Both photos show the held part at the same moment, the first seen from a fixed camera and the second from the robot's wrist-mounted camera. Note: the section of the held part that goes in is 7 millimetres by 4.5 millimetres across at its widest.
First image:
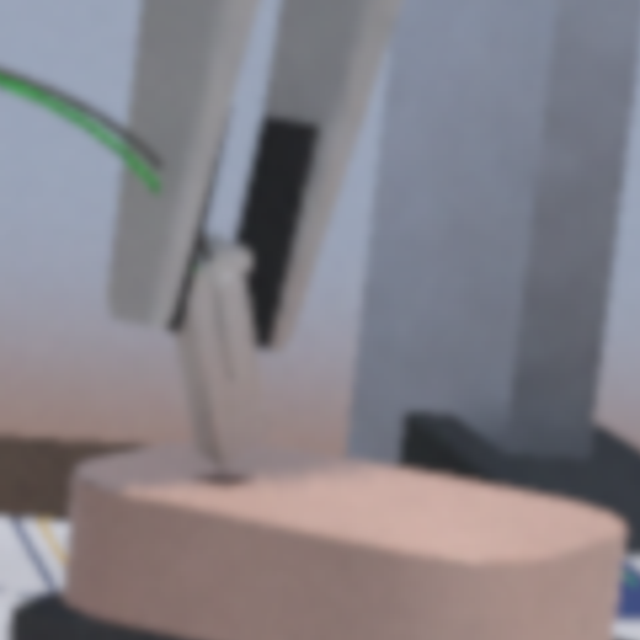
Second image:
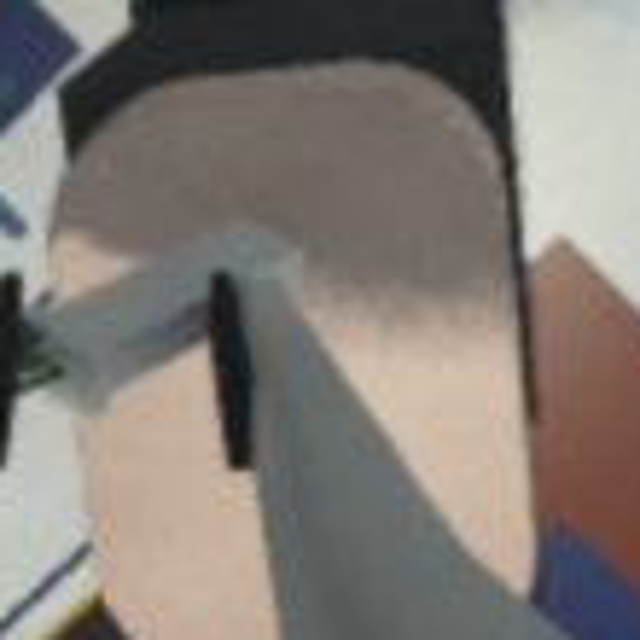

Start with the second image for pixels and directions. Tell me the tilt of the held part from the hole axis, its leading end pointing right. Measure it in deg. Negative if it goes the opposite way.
29

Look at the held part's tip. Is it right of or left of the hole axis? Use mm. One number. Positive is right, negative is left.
3.2

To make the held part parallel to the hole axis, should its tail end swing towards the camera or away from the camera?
towards

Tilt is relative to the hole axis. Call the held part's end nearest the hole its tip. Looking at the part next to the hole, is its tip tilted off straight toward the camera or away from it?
Its tip is tilted off toward the camera.

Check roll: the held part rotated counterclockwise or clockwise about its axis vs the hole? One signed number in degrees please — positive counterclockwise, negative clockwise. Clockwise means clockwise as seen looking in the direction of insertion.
-19

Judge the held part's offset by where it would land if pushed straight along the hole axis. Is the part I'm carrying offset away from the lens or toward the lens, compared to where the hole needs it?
It's offset toward the lens.

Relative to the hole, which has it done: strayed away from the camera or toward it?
toward

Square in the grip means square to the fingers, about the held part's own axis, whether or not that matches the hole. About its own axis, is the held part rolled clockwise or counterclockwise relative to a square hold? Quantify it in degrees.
6° clockwise
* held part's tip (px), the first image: x=233, y=443
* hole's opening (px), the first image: x=223, y=479
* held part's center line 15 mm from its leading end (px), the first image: x=214, y=337
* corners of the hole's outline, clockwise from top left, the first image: x=185, y=479, x=219, y=471, x=260, y=479, x=227, y=488
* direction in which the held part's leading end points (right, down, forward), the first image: [0.16, 0.71, 0.69]
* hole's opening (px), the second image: x=223, y=267
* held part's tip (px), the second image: x=270, y=253
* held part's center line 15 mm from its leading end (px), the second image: x=146, y=317
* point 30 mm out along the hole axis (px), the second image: x=172, y=382
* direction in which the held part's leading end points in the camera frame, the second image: [0.70, -0.32, 0.64]
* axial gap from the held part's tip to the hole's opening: 3.1 mm
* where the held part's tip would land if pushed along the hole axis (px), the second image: x=273, y=244
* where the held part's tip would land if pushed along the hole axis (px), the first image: x=230, y=471
